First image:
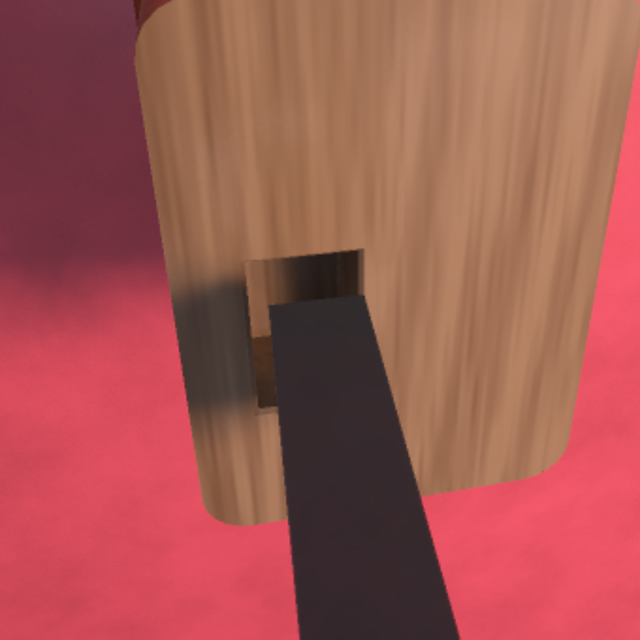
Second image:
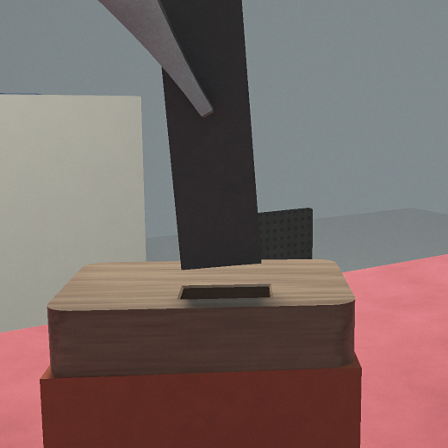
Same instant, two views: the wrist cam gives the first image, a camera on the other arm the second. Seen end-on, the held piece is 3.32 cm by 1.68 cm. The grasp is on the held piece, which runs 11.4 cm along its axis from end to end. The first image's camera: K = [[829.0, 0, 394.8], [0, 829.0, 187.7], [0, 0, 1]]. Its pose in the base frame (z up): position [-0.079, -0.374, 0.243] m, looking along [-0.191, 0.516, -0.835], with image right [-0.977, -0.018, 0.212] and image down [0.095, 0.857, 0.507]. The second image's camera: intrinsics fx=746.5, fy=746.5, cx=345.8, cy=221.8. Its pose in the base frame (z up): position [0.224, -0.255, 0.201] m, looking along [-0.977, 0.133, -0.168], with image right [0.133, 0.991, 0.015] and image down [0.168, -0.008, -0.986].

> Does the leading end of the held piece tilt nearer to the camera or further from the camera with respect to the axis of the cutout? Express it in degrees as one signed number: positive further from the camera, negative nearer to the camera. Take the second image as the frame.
1.3
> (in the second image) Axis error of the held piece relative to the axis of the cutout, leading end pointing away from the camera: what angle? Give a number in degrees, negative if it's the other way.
1.3
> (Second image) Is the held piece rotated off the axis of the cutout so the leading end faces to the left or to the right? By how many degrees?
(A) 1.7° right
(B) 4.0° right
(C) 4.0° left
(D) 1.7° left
B
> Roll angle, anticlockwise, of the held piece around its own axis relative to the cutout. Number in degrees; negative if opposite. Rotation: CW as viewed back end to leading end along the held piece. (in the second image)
0.4
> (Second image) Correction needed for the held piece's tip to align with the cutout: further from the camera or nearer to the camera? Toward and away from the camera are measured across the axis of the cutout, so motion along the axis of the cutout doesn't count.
nearer
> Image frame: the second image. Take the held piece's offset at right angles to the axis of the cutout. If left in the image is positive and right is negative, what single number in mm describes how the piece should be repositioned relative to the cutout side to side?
-1.5 mm
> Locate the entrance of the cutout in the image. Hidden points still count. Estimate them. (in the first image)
(306, 336)
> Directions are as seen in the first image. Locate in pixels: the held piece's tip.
(320, 374)
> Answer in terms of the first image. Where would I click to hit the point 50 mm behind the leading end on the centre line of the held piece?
(363, 619)
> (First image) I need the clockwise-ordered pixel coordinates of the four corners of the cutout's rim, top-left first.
(245, 265), (359, 252), (359, 397), (258, 412)
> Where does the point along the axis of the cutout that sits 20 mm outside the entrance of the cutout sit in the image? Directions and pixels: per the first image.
(320, 410)
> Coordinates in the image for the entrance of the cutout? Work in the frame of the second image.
(226, 291)
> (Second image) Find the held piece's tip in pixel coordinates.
(222, 261)
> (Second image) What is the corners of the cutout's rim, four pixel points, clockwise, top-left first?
(183, 286), (269, 284), (270, 297), (179, 298)
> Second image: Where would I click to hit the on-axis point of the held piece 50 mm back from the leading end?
(212, 145)
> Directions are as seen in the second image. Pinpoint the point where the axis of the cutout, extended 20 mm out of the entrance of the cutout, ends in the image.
(225, 245)
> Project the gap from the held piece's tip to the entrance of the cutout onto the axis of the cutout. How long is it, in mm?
12.7 mm
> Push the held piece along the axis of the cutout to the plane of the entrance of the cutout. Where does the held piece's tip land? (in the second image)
(222, 290)
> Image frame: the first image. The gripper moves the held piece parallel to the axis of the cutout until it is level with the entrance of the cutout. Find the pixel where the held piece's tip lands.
(312, 329)
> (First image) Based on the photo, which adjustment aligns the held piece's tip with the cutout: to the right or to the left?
left
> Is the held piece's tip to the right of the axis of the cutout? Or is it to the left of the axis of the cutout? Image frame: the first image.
right
